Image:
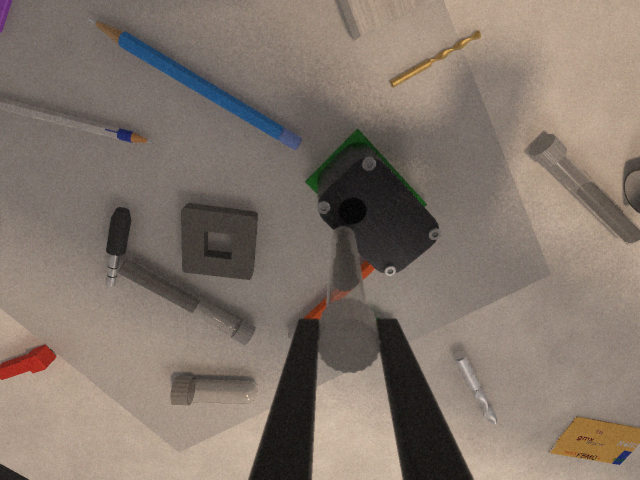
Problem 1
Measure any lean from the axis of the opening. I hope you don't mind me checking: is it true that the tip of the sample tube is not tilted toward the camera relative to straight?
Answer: Yes

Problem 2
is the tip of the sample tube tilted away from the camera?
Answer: yes

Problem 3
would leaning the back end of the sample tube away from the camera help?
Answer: yes

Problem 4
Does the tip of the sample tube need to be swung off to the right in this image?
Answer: No.

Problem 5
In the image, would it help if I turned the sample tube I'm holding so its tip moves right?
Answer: No

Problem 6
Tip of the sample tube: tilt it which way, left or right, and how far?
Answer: 2° to the left

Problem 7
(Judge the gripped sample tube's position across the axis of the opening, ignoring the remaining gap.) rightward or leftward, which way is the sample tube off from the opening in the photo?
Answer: leftward

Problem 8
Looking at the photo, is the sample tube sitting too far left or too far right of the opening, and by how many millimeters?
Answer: Too far left, 8.3 mm

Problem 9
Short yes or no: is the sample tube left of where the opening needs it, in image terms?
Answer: Yes

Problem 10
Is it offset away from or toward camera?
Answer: Away
